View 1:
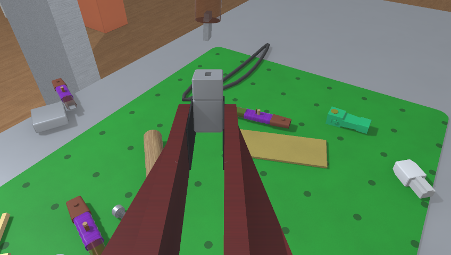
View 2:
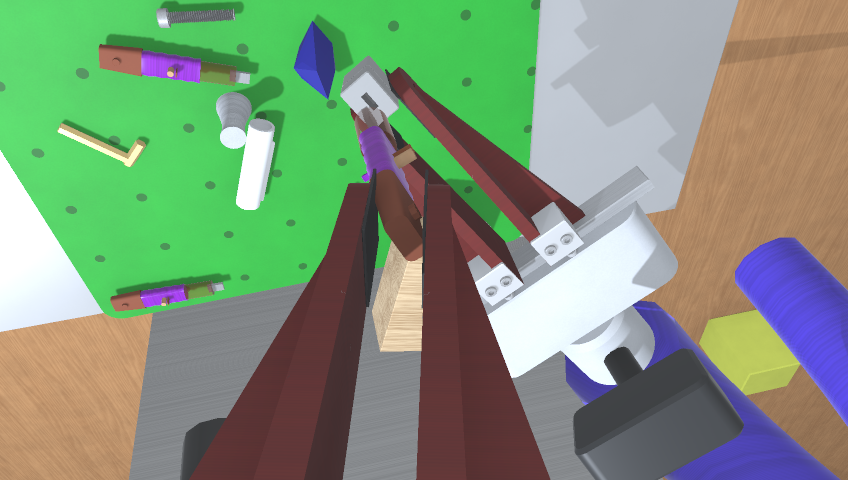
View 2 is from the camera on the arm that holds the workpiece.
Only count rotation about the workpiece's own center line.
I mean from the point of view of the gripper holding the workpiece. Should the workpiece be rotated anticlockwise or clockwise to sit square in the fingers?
Clockwise
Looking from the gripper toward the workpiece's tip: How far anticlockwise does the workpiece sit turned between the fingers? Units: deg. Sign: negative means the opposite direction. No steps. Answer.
30
